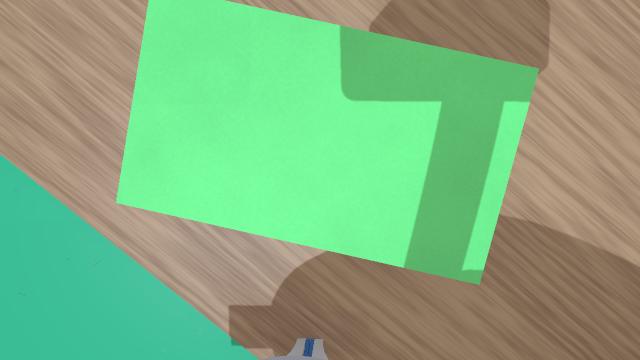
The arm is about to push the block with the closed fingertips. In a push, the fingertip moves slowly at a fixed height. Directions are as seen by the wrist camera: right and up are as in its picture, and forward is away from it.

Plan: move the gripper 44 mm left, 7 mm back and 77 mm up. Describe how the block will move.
It slides, and turns clockwise by about 25° (seen from above).
